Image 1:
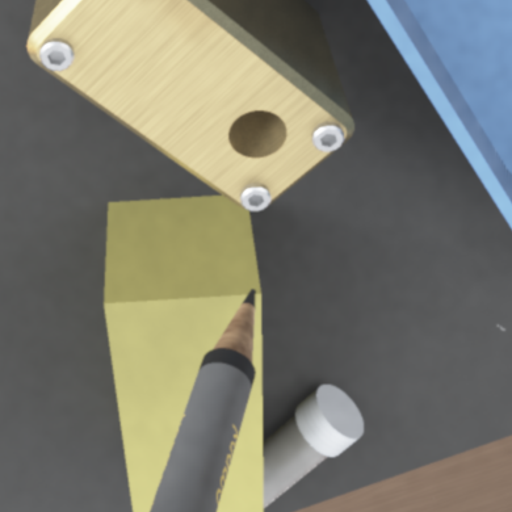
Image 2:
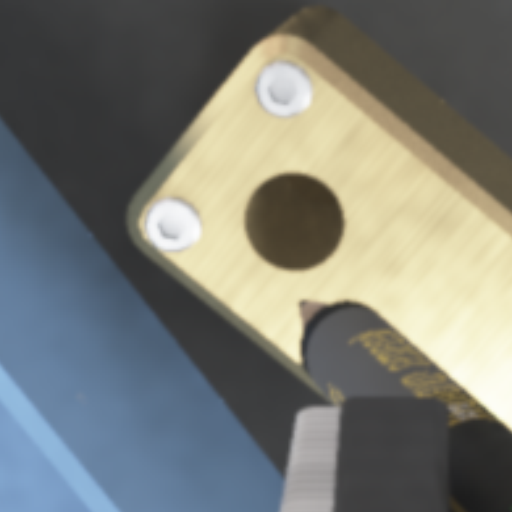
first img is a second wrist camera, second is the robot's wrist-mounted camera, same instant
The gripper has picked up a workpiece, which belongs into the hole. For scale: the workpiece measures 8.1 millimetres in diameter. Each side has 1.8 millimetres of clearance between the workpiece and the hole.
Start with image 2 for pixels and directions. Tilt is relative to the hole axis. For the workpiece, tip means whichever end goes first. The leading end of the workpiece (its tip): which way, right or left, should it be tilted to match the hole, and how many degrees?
Right, 18.1°
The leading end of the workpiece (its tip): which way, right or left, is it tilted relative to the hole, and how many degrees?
Left, 18.1°
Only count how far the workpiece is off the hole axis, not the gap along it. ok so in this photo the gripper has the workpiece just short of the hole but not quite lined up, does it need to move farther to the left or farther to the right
farther to the left
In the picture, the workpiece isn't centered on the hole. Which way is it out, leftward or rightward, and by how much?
Rightward, 5.1 mm
